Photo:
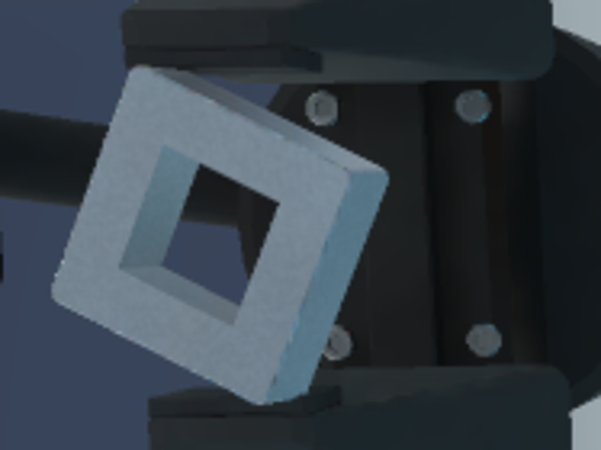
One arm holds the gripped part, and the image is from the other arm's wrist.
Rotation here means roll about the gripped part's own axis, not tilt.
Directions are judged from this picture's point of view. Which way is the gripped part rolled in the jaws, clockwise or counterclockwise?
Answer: clockwise
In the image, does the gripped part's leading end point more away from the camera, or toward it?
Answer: toward
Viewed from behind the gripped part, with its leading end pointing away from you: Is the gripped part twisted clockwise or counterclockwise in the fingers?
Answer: counterclockwise
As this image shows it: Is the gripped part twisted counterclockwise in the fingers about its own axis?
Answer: no
